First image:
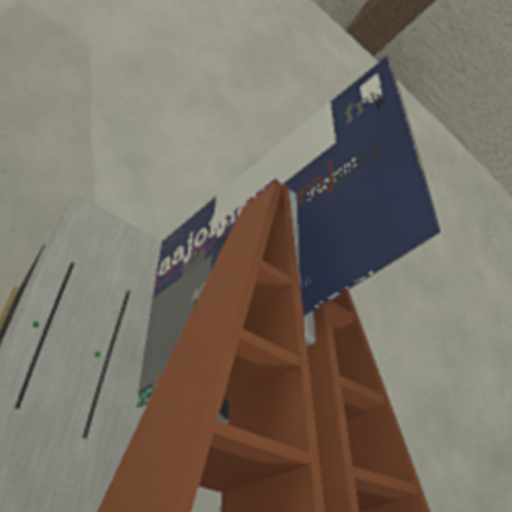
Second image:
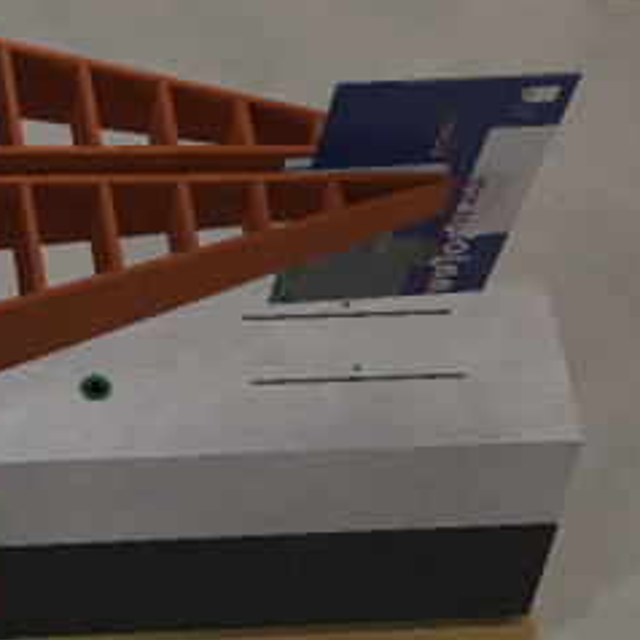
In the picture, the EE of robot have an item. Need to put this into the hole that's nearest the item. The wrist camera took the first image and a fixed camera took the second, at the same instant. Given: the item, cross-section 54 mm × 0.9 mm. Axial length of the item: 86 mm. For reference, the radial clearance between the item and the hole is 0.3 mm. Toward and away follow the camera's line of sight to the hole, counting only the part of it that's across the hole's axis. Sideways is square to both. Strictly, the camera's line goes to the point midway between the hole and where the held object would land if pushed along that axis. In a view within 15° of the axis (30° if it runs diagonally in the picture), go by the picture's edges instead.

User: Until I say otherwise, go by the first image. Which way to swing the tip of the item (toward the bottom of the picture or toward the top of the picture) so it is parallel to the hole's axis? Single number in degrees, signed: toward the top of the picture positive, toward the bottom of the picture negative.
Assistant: -5
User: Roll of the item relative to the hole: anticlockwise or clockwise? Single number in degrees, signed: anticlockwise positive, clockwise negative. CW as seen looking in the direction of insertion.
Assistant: 5
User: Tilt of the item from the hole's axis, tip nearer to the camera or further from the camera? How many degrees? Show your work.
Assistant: If it were straight, the item would be seen about 36° from end-on
It's seen about 43° from end-on
Its back end leans 43 - 36 = 7° further from the camera, so its tip points nearer to the camera
So: Nearer, 7°
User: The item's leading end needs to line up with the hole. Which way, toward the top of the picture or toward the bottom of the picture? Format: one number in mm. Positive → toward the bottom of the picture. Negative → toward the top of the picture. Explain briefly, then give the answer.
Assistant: Tip at [150, 317], hole at [107, 359]
Gap along the axis ≈ 32.0 mm
Pushed straight in, it lands at [107, 358]
Its miss has a component of 0.7 px toward the top of the picture
Scale that way ≈ 3.26 px/mm
Offset = 0.7 / 3.26 = 0.2 mm
So: 0.2
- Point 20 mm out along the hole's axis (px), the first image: [132, 335]
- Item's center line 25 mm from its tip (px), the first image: [208, 275]
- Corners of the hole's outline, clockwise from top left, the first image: [126, 291], [130, 293], [87, 436], [82, 434]
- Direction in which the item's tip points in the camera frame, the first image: [-0.70, 0.54, 0.47]
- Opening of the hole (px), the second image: [358, 379]
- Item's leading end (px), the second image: [375, 297]
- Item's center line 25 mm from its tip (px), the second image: [398, 239]
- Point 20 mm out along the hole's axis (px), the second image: [368, 328]
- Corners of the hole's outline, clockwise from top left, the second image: [255, 380], [460, 373], [461, 377], [255, 384]
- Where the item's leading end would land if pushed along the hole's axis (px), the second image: [359, 378]
